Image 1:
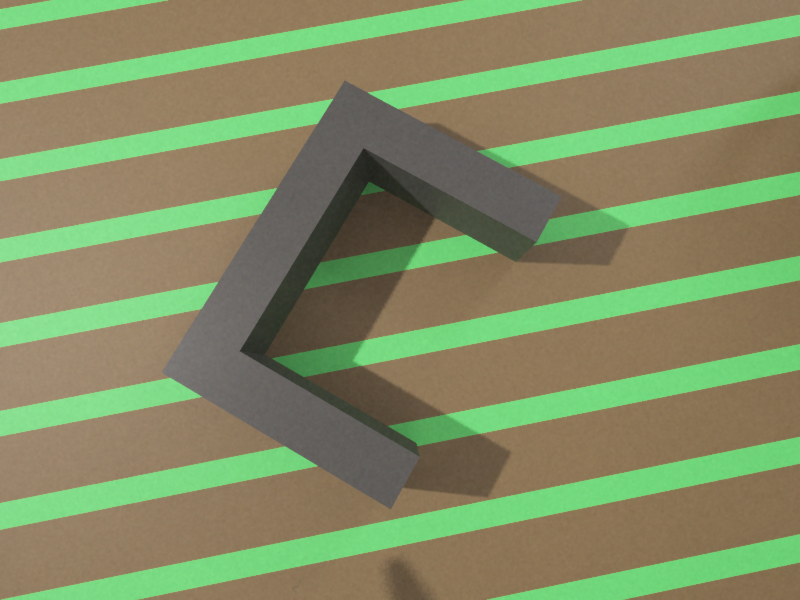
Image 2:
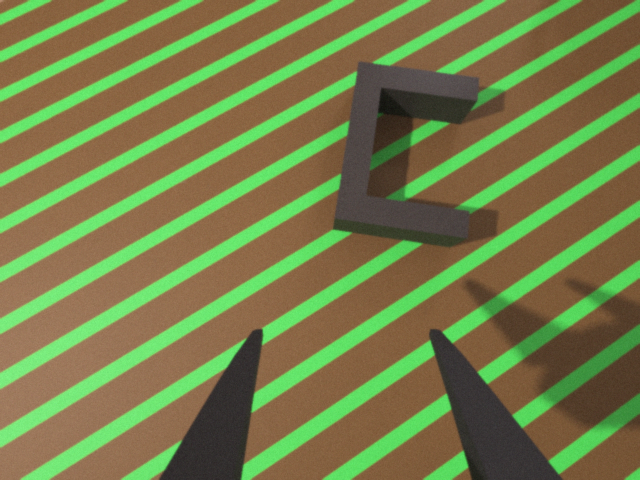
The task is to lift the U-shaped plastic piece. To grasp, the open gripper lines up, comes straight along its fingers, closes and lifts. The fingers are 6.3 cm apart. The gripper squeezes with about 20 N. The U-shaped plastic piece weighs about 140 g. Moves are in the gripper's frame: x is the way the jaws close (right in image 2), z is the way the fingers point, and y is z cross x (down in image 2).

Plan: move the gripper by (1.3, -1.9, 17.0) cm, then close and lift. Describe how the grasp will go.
It's held firmly, and lifts cleanly.

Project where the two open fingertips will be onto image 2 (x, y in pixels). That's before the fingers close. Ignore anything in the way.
(308, 140) and (392, 140)

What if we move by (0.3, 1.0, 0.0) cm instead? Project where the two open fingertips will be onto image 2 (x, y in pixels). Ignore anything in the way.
(271, 349) and (432, 348)

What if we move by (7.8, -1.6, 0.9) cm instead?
(470, 283) and (638, 282)

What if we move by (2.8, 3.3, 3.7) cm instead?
(333, 322) and (455, 322)

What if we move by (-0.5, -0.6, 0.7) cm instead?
(250, 306) and (413, 306)
